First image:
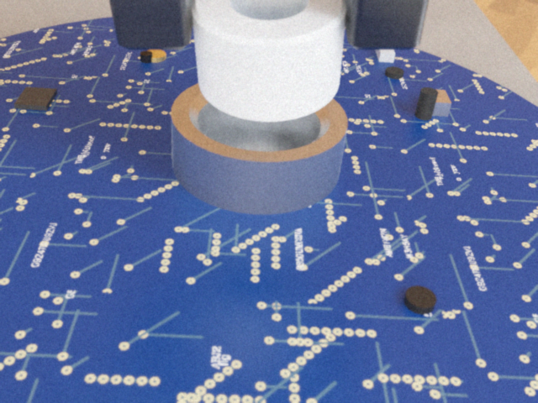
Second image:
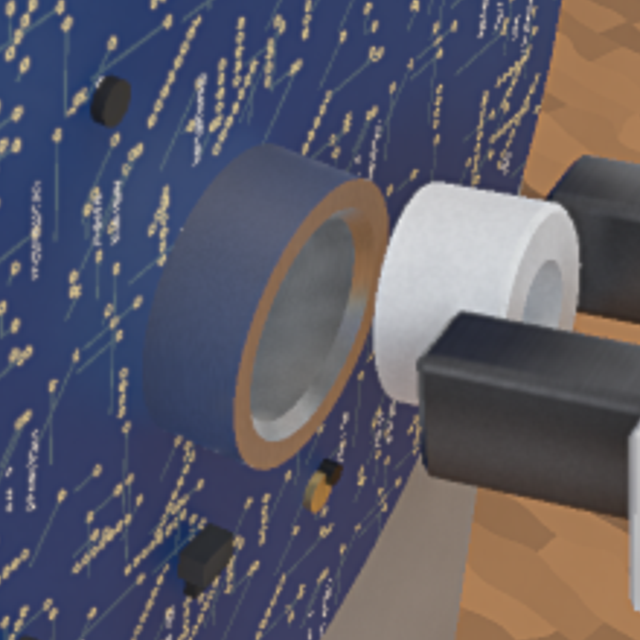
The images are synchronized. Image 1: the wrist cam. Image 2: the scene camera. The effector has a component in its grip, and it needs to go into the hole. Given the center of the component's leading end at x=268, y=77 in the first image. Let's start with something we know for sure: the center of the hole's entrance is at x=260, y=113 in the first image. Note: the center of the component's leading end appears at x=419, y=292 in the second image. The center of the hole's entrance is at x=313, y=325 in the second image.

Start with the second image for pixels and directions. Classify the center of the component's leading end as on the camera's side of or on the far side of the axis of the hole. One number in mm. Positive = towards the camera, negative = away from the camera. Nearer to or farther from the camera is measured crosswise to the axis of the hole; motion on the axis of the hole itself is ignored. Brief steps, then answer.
The second image: leading end at x=419, y=292, hole at x=313, y=325
The first image: leading end at x=268, y=77, hole at x=260, y=113
Let g be the gap along the axis, d the offset away from the second image's camera, and s the offset downward in the second image
s ≈ -9.3 mm
In the second image it looks 11.2 mm out along the axis: 0.93 g + 0.36 d = 11.2
In the first image it looks 1.3 mm across the axis (right is positive): -0.8 d + 0.6 s = 1.3
Solving: g = 15.4 mm, d = -8.6 mm
Answer: 8.6

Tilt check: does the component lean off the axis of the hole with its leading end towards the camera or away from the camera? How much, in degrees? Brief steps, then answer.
Leading end at x=419, y=292
10 mm back along its center line: x=490, y=306
If it were straight, that would be at x=487, y=319
The difference has a component of 1.0 px towards the camera
At about 2.39 px/mm, that's 1.0 / 2.39 = 0.4 mm
Its back end leans asin(0.4 / 10) = 2° that way, so its leading end points away from the camera
Answer: Away, 2°
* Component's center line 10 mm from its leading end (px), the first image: x=268, y=34
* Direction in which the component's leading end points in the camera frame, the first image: [0.00, 0.69, 0.72]
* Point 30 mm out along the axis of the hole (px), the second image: x=510, y=405
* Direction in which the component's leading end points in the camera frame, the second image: [-0.92, -0.21, 0.33]
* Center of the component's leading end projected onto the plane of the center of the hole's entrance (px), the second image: x=317, y=251
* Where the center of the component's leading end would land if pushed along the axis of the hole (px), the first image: x=263, y=141

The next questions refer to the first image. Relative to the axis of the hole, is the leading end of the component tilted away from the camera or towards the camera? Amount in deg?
Away, 9°
